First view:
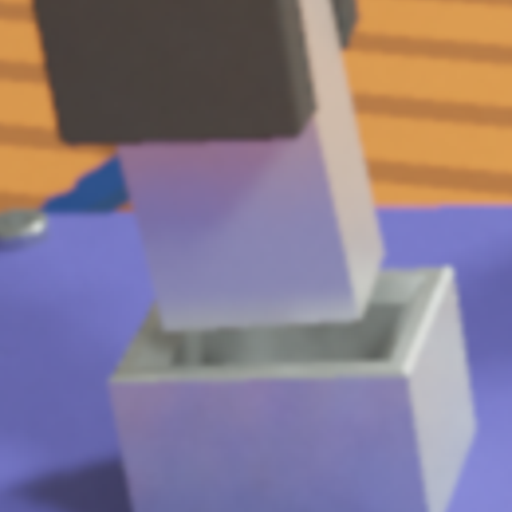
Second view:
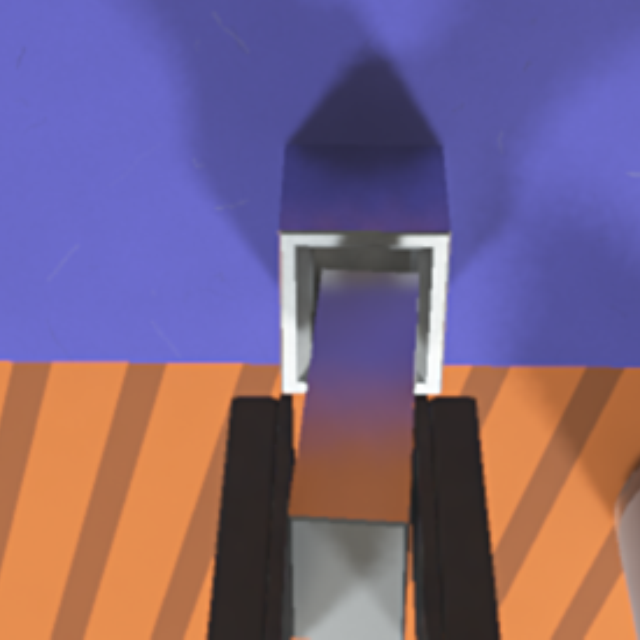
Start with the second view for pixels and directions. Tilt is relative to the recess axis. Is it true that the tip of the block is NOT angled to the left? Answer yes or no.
yes

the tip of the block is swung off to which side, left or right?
right

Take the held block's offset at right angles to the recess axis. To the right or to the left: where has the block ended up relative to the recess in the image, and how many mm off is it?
To the right, 0.9 mm

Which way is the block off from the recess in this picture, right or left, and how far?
Right, 0.9 mm

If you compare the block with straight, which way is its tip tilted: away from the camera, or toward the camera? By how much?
Away from the camera, 1.9 degrees
